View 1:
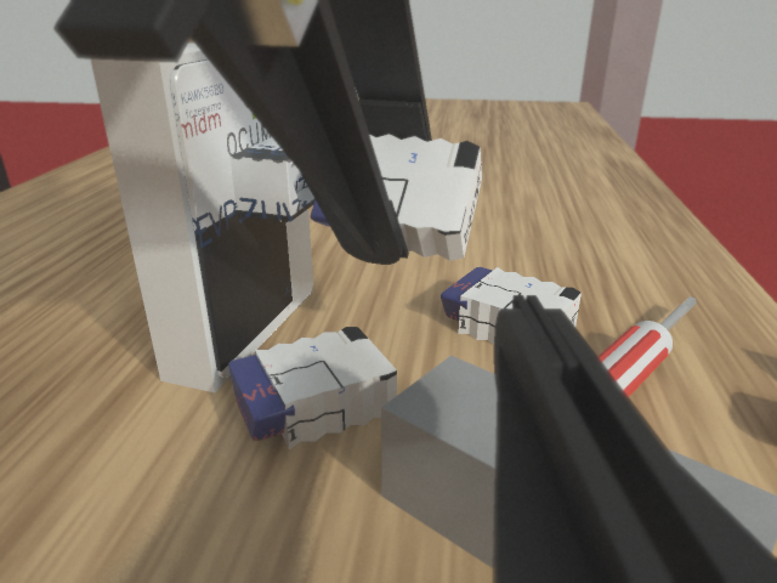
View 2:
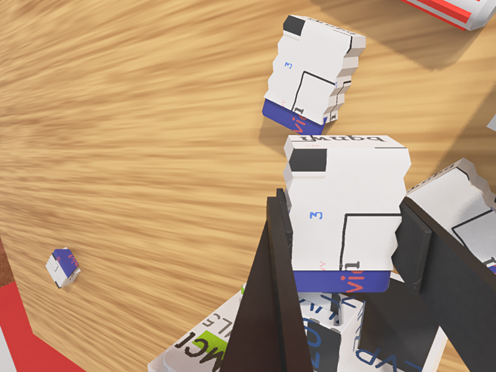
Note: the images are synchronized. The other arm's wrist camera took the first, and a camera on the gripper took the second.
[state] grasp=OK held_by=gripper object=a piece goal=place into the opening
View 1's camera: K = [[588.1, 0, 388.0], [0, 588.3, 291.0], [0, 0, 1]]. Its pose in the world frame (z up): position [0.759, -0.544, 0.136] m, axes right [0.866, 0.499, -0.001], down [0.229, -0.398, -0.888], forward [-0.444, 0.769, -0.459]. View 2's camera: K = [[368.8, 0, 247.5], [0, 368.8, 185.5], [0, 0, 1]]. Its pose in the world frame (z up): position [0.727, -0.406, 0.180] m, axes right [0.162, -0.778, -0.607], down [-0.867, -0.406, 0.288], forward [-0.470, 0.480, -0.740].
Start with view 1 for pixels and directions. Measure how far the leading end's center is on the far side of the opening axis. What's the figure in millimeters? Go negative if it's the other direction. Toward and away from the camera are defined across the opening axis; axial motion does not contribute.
-11
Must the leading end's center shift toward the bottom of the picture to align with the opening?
no
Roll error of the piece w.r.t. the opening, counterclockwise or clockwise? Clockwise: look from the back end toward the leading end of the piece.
counterclockwise
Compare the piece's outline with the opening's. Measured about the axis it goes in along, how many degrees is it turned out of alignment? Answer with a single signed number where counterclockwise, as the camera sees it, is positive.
+37 degrees
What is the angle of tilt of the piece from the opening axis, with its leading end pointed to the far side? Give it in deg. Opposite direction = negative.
-1
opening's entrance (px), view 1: (315, 175)
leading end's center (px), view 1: (330, 187)
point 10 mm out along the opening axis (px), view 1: (339, 178)
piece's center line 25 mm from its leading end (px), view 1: (397, 194)
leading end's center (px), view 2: (331, 279)
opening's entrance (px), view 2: (301, 292)
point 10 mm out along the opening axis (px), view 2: (302, 270)
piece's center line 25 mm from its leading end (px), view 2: (336, 216)
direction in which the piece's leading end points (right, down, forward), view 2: [0.00, 0.94, 0.35]
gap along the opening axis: 11 mm
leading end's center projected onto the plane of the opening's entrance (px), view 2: (328, 304)
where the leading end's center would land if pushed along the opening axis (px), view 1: (302, 184)
